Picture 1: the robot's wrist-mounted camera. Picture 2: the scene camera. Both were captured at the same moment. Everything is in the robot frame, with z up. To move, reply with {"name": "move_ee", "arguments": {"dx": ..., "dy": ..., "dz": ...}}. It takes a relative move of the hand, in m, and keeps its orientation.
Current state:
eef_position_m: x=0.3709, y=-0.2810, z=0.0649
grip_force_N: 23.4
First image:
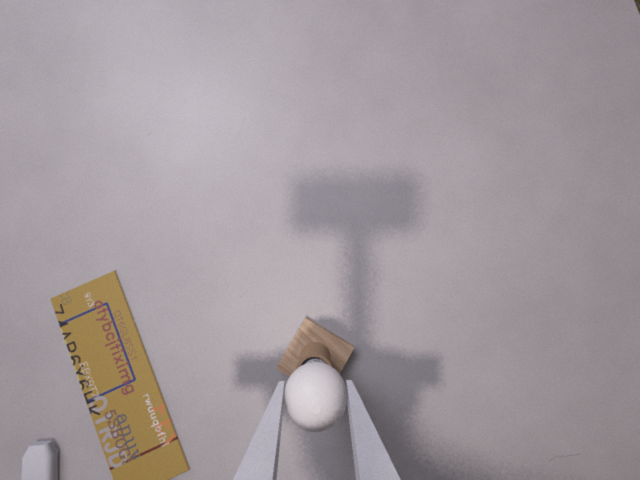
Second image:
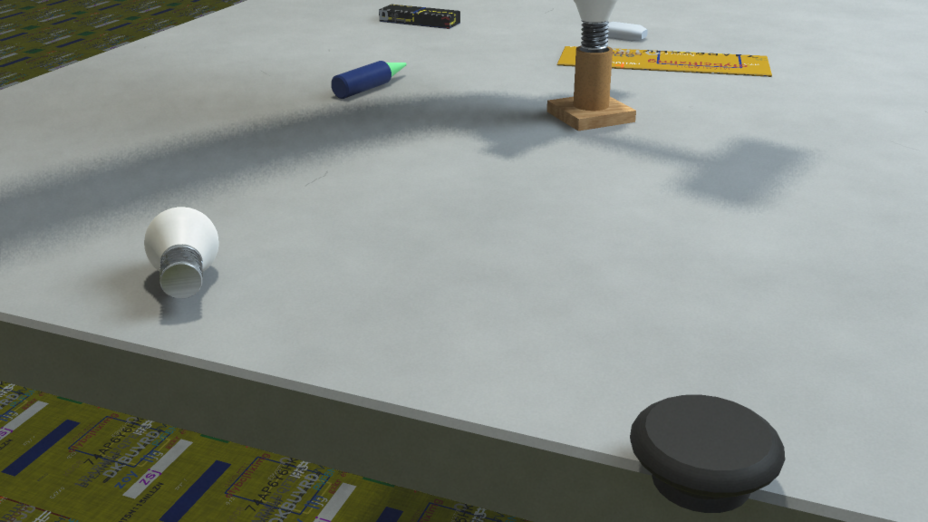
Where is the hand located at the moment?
x=0.3709, y=-0.2810, z=0.0649
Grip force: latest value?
23.4 N
